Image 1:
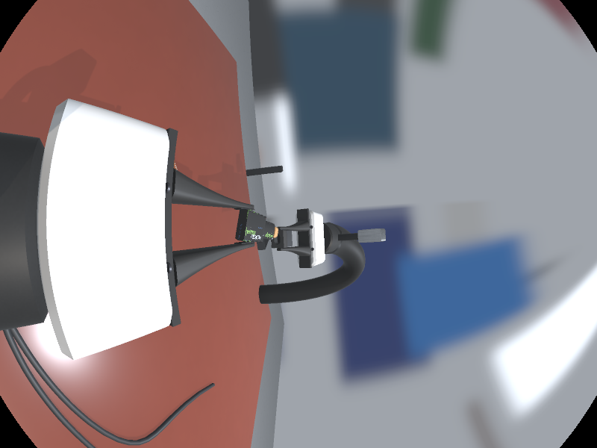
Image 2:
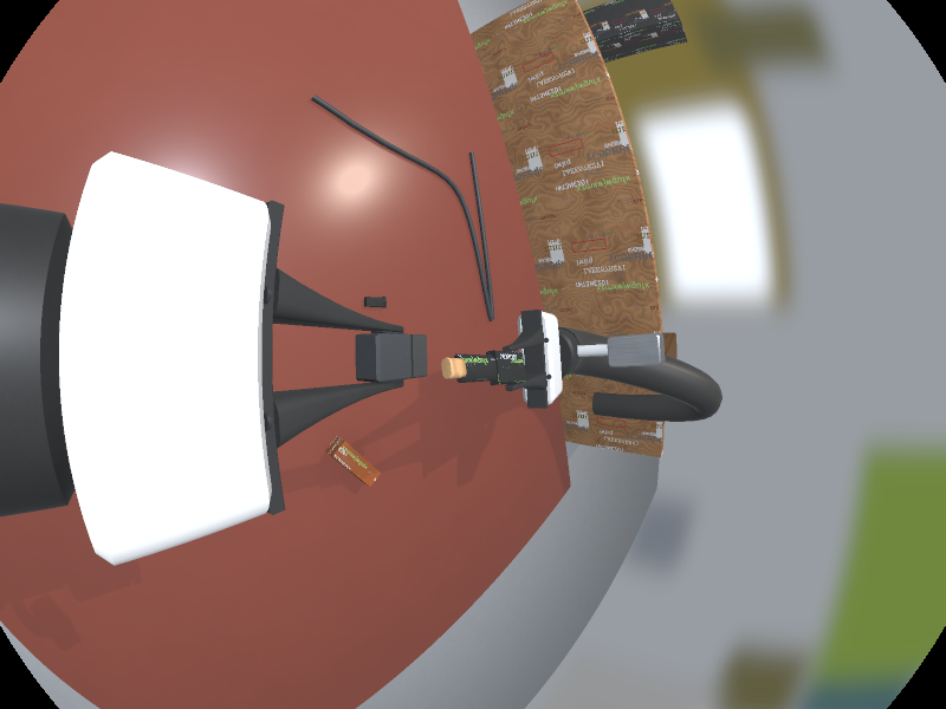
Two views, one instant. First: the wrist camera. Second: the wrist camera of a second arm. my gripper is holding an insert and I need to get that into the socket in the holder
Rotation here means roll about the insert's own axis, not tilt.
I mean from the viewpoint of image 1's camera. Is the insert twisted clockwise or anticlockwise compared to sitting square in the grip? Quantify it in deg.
clockwise, 8°
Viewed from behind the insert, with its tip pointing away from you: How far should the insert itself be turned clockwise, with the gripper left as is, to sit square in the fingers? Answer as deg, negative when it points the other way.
-8
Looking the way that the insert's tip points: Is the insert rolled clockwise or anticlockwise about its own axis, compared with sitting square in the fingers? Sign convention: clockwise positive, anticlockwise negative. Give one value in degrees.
8
